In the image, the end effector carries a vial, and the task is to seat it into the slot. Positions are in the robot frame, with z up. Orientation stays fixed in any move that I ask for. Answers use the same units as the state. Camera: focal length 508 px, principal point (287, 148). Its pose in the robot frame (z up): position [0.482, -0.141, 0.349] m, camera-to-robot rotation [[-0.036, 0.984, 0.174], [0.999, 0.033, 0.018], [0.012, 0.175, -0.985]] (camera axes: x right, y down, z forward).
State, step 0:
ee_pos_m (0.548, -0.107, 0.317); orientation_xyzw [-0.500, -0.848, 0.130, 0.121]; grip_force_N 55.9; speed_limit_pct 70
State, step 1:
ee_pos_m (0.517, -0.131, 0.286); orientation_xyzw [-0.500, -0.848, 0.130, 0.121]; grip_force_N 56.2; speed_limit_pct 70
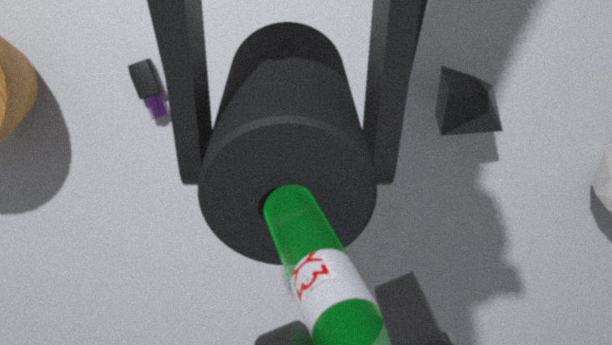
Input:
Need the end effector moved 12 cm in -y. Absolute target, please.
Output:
(0.517, -0.251, 0.286)
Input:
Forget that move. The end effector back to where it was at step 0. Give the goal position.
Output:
(0.548, -0.107, 0.317)
